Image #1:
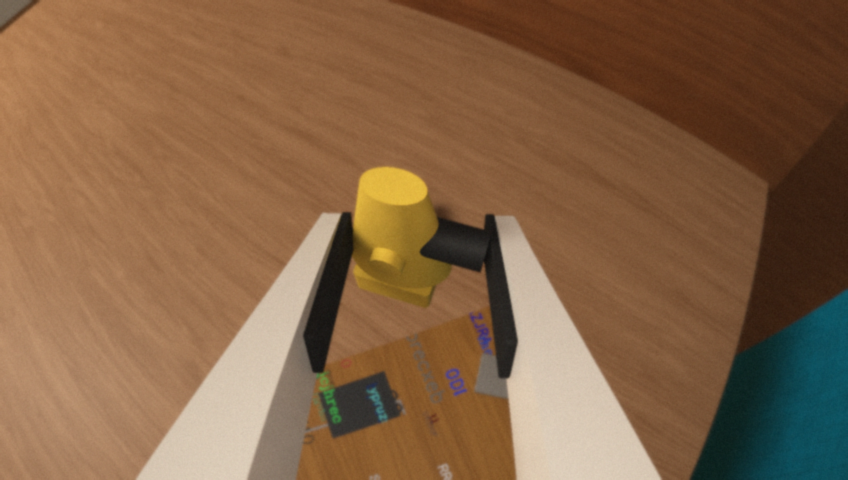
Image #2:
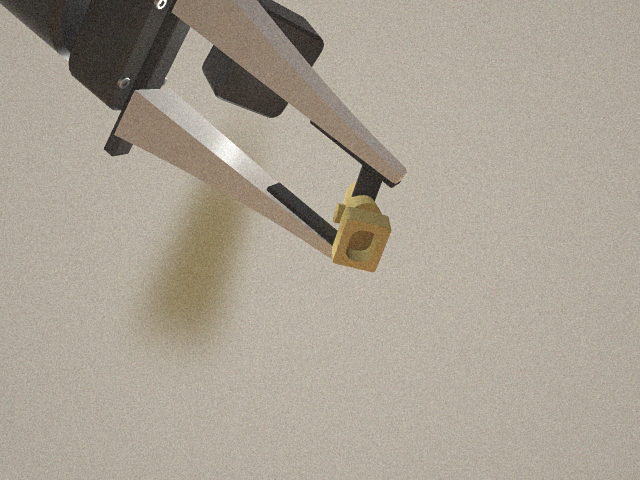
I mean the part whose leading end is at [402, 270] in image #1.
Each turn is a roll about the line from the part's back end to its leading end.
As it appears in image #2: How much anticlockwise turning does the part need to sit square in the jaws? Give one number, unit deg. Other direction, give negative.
-16.1
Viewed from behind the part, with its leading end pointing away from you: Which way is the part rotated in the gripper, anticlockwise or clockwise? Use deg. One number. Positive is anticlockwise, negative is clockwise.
-16.1
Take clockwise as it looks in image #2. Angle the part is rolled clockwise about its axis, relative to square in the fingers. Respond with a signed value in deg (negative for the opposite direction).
-16.1
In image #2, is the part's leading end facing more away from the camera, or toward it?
toward
